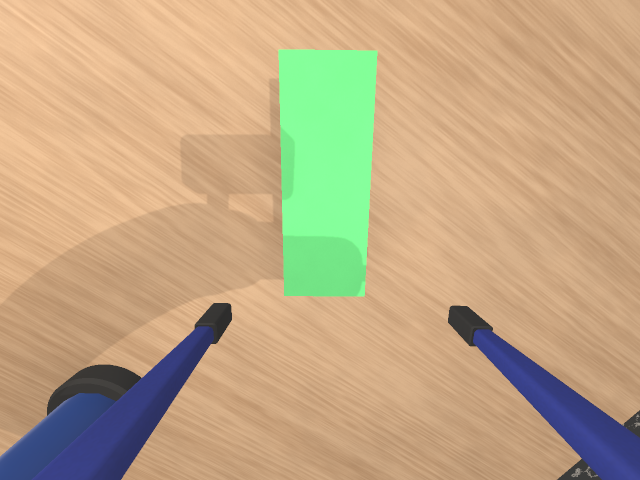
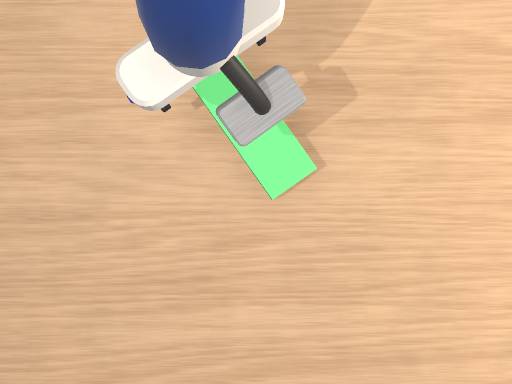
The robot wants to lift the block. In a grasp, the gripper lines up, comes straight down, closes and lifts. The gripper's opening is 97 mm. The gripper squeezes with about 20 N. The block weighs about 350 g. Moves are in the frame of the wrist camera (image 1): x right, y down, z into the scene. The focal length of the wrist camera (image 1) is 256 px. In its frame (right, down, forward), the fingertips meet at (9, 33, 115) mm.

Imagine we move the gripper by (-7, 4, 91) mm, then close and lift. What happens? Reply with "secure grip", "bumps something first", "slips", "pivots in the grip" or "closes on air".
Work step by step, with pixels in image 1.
Open fingertips: (262, 285) and (383, 286)
Their height above the table: 16 mm
Way in: clear.
Between the pads: nothing. They close 4 mm to the side of it.
Answer: closes on air

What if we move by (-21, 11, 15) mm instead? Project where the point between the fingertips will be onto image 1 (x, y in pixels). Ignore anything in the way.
(297, 325)

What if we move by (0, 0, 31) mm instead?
(335, 297)

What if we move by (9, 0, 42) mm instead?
(348, 293)

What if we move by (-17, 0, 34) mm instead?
(305, 296)

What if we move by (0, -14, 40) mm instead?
(335, 271)

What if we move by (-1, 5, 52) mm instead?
(332, 297)

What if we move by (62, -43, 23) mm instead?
(453, 221)
